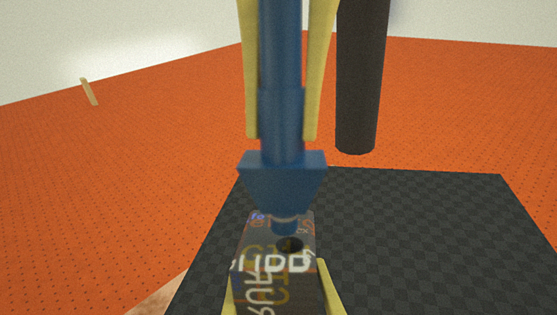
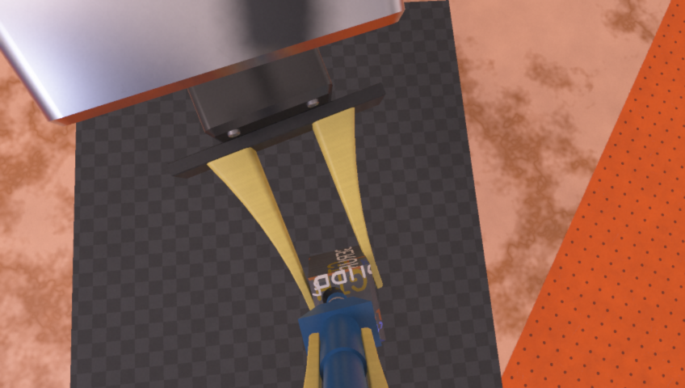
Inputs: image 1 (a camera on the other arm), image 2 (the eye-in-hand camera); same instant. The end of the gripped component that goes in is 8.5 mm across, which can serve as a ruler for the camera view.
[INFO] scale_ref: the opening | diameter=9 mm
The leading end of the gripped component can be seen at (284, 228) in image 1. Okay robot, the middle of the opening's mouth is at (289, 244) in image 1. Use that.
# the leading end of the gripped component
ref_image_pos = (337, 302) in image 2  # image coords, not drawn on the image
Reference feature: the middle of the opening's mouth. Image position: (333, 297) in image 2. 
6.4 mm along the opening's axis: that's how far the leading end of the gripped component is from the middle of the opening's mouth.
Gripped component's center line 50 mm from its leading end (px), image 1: (281, 58)
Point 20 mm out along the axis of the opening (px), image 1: (286, 188)
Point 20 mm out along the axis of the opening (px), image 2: (336, 320)
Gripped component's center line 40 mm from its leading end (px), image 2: (342, 363)
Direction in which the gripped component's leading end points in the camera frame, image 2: [-0.05, -0.10, 0.99]
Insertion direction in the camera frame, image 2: [-0.09, -0.10, 0.99]
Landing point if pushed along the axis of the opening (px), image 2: (336, 296)
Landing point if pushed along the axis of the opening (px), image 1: (285, 245)
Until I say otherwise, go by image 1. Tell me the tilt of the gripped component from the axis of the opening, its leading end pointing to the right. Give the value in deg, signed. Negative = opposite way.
-2.1
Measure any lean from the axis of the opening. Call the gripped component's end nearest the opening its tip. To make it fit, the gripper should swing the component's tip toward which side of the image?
Right
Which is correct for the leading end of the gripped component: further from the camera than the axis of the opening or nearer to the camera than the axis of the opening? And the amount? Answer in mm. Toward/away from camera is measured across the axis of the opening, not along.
Nearer, 0.2 mm
